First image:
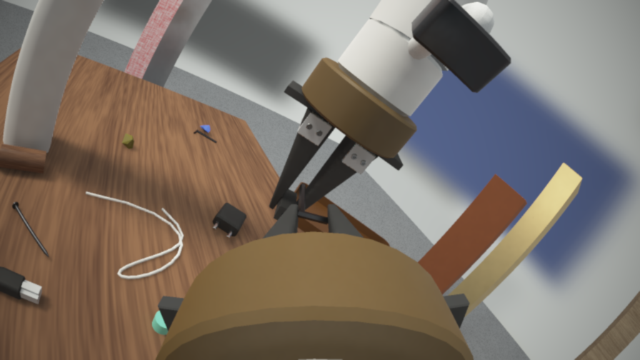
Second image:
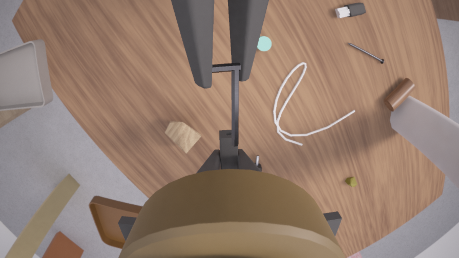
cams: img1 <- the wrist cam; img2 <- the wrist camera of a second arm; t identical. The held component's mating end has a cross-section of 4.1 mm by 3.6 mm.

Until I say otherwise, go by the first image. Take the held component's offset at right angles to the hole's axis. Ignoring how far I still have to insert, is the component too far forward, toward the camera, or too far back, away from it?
It's too far forward.
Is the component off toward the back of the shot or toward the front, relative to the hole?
Toward the front
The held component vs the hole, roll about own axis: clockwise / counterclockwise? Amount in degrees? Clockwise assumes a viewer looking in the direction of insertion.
Unclear from this view: probably between 29° clockwise and 19° counterclockwise. I'd look again from closer, or from another side.
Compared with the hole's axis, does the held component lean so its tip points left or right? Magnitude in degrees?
left, 1°
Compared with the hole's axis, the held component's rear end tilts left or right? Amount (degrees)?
right, 1°
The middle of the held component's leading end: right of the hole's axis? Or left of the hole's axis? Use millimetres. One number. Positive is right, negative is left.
10.2
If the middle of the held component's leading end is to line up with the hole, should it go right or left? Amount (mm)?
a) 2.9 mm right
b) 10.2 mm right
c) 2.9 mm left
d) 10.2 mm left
d
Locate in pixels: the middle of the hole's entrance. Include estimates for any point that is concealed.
(284, 215)
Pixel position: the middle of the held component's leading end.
(302, 186)
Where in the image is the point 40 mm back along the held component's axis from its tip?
(301, 211)
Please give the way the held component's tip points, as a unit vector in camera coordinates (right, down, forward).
[-0.03, -0.35, 0.94]
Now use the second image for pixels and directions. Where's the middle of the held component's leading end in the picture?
(235, 145)
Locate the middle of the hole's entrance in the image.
(228, 133)
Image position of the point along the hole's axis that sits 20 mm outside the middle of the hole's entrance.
(228, 107)
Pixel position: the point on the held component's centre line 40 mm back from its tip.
(235, 74)
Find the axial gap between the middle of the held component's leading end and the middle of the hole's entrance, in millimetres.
9.8 mm
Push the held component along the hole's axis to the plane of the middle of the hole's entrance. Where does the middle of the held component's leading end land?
(234, 159)
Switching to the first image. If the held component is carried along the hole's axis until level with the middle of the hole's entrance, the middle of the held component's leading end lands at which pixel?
(303, 181)
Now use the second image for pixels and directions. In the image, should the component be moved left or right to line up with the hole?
Left
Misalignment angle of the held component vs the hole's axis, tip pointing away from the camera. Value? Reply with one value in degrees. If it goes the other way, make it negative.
1
